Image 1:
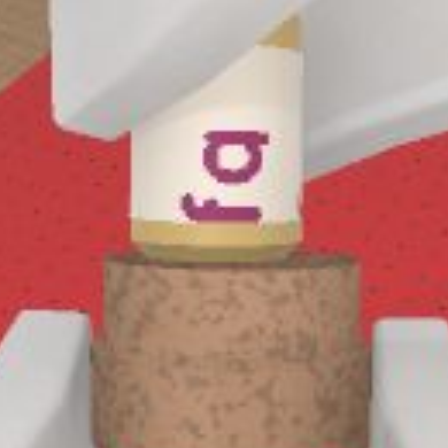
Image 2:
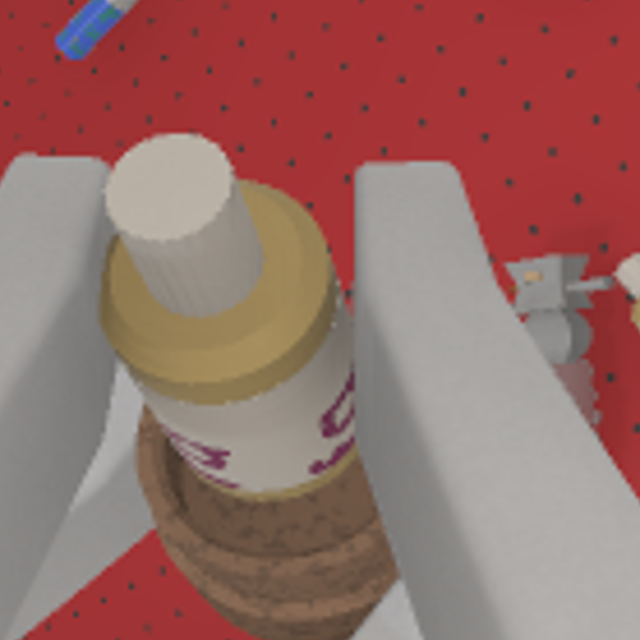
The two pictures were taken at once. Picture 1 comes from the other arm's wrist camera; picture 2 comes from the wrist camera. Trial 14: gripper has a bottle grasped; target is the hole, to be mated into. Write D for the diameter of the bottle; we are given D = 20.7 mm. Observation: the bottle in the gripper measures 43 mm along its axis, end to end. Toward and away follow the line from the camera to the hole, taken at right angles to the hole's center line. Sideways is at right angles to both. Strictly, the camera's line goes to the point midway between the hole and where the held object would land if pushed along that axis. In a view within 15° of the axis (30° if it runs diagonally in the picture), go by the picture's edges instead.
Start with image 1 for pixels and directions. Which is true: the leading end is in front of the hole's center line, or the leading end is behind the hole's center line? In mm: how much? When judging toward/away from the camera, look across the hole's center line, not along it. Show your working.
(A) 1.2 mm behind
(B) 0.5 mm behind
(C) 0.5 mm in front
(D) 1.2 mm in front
Image 1: leading end at [215, 256], hole at [231, 258]
Image 2: leading end at [276, 416], hole at [282, 435]
Let g be the gap along the axis, d the offset away from image 1's camera, and s the offset to the right in image 1
s ≈ -2.0 mm
In image 1 it looks 0.3 mm out along the axis: 1.0 g + 0.09 d = 0.3
In image 2 it looks 0.3 mm across the axis (right is positive): 0.91 d + 0.4 s = 0.3
Solving: g = 0.2 mm, d = 1.2 mm
So: A

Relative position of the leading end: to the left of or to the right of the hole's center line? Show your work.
Leading end at [215, 256], hole at [231, 258]
Gap along the axis ≈ 0.2 mm
Pushed straight in, it lands at [215, 257]
Its miss has a component of 16.3 px to the left
Scale that way ≈ 8.29 px/mm
Offset = 16.3 / 8.29 = 2.0 mm
So: Left

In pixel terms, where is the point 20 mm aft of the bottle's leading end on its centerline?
[217, 92]

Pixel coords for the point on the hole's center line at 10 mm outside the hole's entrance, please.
[232, 175]

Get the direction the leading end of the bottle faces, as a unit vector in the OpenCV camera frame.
[-0.01, 0.99, -0.13]

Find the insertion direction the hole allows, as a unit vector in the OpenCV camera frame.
[-0.01, 0.99, -0.13]

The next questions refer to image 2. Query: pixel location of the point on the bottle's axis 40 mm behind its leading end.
[176, 205]

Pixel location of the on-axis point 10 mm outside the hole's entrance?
[262, 394]

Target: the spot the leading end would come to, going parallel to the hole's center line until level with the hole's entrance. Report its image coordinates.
[276, 416]
